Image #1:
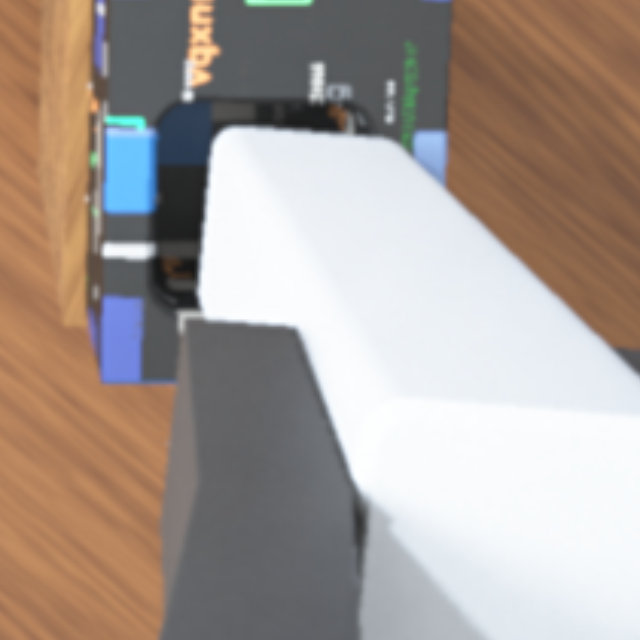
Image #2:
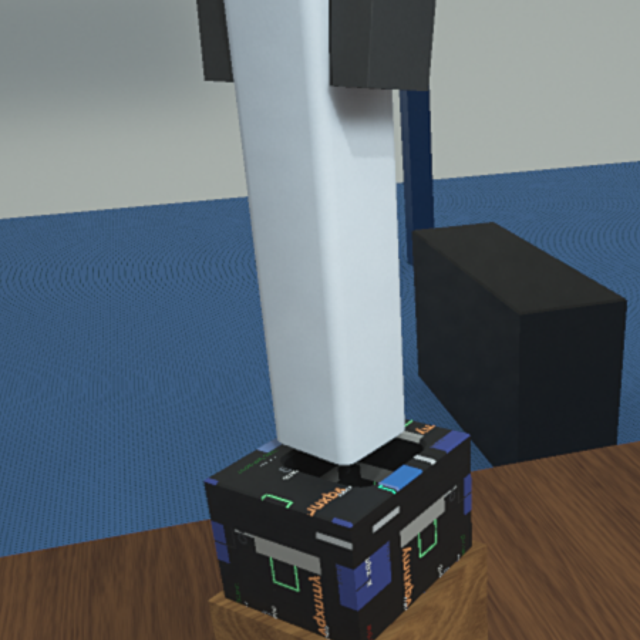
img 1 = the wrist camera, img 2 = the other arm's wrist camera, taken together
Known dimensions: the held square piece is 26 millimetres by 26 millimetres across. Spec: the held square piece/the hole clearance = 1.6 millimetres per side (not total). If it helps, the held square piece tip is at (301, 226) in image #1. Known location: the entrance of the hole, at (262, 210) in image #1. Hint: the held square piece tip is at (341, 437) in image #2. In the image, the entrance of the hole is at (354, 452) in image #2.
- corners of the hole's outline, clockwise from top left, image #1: (157, 103), (373, 105), (365, 316), (152, 314)
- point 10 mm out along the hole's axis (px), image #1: (274, 229)
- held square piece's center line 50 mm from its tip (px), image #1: (366, 331)
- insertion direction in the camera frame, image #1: [-0.03, -0.11, 0.99]
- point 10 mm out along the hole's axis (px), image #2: (351, 418)
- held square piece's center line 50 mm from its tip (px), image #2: (327, 252)
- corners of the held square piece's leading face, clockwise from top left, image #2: (278, 442), (337, 409), (403, 431), (346, 468)
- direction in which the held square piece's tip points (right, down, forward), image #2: [0.01, 0.85, 0.52]
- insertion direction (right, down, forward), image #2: [0.03, 0.87, 0.49]
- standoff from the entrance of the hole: 2.6 mm
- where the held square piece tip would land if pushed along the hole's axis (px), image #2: (342, 446)
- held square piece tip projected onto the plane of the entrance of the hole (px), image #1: (298, 222)
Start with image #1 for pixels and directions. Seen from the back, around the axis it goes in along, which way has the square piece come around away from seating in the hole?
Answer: Clockwise
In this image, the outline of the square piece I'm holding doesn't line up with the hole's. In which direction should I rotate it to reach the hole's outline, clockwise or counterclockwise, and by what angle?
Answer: Counterclockwise, 4°.
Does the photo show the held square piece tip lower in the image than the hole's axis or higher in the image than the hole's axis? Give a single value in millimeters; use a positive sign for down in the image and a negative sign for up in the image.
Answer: +1.6
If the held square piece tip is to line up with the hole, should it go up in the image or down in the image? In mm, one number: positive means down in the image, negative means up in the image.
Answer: -1.6
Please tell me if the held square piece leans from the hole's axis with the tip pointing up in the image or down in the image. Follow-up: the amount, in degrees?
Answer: down, 1°
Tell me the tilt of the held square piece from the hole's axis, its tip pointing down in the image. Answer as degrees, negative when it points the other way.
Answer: +1
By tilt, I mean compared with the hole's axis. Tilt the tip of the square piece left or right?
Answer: Left
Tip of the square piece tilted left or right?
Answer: Right
